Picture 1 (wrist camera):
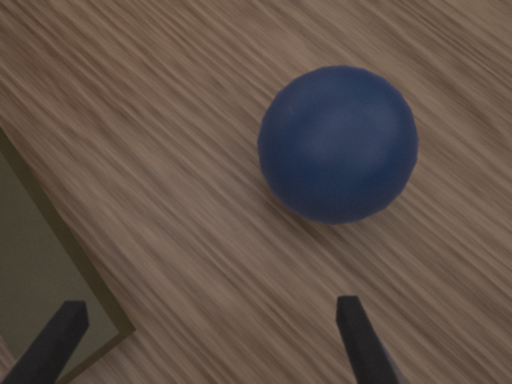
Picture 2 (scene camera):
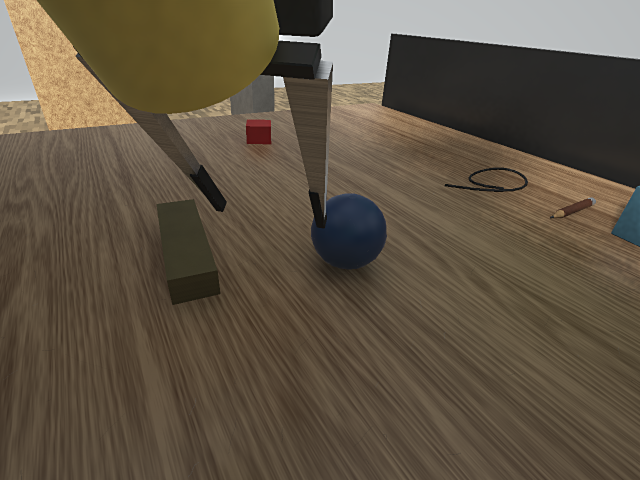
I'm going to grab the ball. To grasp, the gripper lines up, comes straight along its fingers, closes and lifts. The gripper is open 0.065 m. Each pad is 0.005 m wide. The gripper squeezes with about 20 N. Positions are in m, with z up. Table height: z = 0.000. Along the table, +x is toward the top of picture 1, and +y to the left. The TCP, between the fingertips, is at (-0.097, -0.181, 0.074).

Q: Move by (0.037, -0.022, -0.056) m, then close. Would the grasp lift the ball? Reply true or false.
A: false

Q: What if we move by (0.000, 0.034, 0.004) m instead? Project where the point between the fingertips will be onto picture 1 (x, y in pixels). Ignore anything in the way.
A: (74, 310)

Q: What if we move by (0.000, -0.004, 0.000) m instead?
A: (229, 310)
